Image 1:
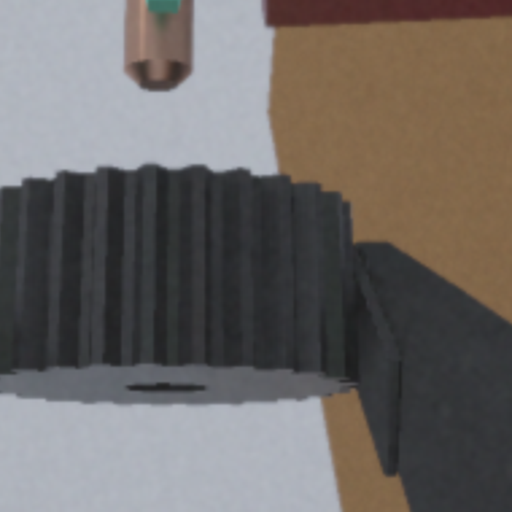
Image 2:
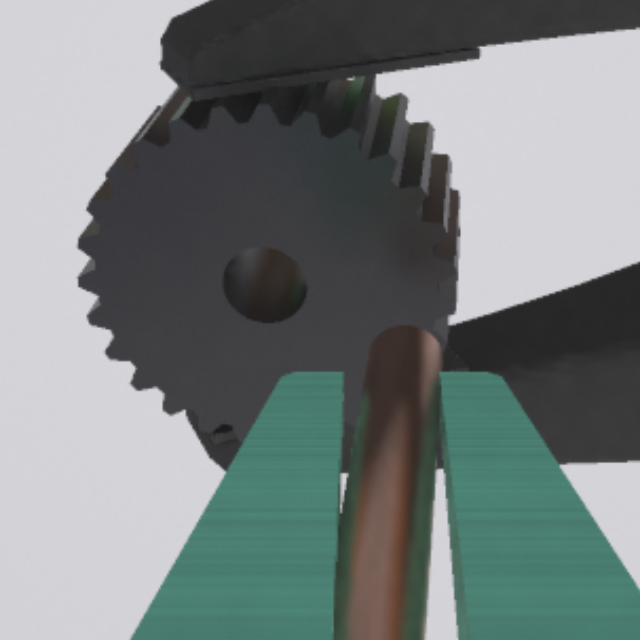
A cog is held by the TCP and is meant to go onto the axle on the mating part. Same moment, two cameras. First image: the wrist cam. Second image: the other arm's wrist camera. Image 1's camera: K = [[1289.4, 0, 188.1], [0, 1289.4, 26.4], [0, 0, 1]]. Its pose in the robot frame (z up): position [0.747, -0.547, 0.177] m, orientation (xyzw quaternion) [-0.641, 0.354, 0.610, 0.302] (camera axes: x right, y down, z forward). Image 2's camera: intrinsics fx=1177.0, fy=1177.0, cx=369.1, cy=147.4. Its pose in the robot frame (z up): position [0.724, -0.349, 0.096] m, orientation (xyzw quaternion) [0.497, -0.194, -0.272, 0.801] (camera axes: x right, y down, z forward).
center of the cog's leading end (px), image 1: [167, 212]
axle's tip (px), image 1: [158, 85]
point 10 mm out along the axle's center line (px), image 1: [156, 171]
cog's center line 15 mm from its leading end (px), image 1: [166, 337]
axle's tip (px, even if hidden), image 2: [406, 349]
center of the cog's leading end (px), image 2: [264, 285]
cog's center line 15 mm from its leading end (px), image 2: [285, 230]
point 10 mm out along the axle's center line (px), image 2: [412, 303]
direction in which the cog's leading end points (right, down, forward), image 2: [-0.09, 0.37, -0.93]
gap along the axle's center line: 10.5 mm
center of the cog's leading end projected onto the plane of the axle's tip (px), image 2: [247, 331]
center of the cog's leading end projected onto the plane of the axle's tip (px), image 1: [168, 130]
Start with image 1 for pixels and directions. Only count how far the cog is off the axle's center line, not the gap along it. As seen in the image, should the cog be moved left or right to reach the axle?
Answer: Left
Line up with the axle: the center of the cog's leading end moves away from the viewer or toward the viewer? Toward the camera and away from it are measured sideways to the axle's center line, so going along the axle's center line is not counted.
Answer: toward
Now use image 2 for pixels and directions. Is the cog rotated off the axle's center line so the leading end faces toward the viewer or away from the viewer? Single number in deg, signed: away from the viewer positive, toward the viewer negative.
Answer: 0
